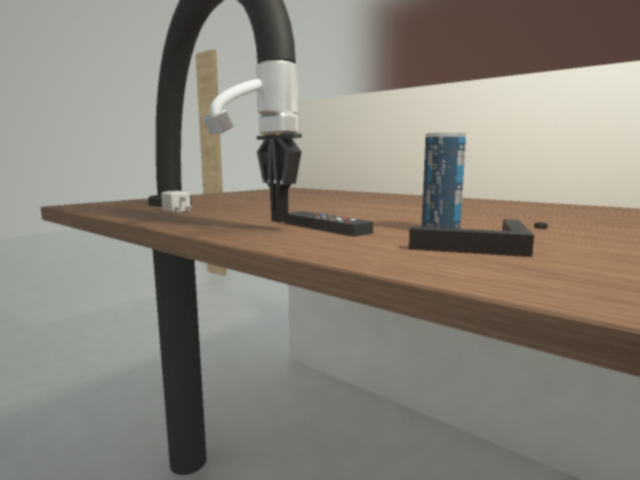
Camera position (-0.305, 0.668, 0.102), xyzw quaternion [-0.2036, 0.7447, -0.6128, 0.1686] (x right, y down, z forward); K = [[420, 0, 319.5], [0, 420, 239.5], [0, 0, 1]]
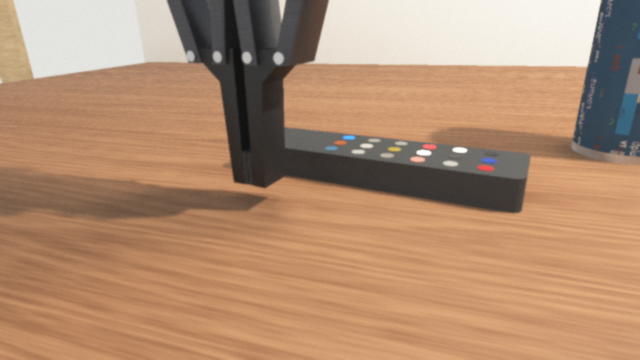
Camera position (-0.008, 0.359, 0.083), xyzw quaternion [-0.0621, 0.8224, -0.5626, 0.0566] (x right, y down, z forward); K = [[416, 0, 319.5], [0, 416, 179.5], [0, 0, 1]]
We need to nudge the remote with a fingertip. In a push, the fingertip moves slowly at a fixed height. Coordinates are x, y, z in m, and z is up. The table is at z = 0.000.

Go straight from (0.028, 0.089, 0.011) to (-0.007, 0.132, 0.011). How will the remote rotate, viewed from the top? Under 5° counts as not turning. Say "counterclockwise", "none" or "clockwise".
none
